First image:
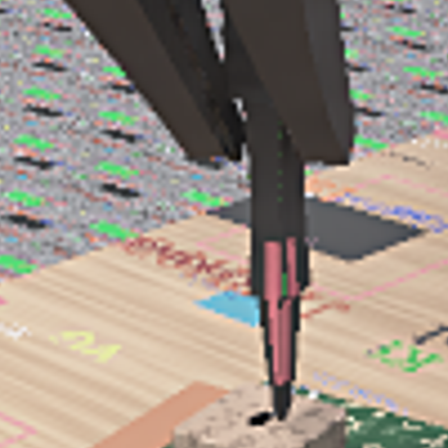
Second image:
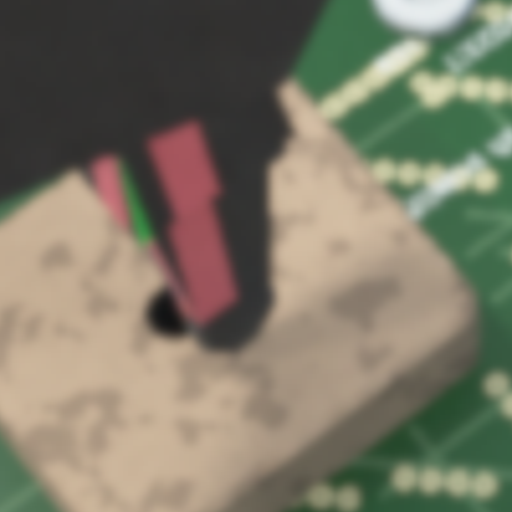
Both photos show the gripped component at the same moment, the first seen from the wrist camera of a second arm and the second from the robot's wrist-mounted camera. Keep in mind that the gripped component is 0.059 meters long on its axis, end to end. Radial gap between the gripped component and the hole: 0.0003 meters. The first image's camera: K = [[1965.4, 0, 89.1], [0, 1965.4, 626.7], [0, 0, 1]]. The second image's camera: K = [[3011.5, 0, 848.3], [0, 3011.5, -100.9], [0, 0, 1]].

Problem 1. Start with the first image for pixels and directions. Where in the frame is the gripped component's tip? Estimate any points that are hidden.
(283, 419)
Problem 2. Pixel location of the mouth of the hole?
(261, 418)
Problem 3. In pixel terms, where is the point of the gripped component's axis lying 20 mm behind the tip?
(279, 271)
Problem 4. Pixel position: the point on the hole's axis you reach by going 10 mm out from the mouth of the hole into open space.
(264, 347)
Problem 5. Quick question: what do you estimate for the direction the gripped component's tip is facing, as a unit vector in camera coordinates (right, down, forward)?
[0.07, 0.87, 0.48]
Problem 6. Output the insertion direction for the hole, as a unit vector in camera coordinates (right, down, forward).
[0.01, 0.85, 0.52]
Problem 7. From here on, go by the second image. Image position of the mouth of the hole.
(197, 295)
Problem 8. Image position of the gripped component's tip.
(242, 340)
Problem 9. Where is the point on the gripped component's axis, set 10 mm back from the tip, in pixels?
(208, 233)
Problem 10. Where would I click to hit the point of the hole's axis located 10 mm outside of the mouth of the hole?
(171, 201)
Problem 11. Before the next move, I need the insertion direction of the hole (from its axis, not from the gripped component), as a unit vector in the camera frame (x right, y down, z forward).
[-0.08, 0.49, 0.87]
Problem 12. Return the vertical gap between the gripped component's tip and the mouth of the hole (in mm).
1
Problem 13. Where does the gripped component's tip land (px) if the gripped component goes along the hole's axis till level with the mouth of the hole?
(243, 345)
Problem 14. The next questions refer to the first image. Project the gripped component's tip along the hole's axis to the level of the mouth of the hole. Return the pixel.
(282, 423)
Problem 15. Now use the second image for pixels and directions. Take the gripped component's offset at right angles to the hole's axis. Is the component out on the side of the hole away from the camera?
No
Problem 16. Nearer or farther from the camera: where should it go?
farther
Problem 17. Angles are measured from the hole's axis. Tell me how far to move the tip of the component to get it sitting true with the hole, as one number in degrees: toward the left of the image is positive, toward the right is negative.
2°
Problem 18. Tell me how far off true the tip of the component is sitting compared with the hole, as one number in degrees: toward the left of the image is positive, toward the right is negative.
-2°
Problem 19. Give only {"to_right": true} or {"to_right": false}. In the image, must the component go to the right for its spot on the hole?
{"to_right": false}
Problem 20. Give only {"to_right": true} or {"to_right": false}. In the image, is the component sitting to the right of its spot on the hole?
{"to_right": true}
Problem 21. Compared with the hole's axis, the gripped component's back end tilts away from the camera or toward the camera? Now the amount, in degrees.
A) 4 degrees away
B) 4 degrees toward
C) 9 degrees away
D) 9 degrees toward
A
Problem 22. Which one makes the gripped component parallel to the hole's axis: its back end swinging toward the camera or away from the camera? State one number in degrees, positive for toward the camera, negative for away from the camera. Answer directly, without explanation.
4
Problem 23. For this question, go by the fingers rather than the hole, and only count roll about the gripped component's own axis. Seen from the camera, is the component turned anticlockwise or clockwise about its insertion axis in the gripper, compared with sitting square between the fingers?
Clockwise
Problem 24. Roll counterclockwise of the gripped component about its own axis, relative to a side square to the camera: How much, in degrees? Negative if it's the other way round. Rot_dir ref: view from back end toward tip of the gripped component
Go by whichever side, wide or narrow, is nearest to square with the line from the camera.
20
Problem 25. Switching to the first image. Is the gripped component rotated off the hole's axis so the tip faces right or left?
Right
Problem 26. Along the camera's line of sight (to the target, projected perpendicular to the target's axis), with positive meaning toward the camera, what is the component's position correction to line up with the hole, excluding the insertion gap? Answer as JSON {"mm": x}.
{"mm": -1}
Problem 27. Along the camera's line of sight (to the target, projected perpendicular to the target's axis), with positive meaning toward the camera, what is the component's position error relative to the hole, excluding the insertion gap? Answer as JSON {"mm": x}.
{"mm": 1}
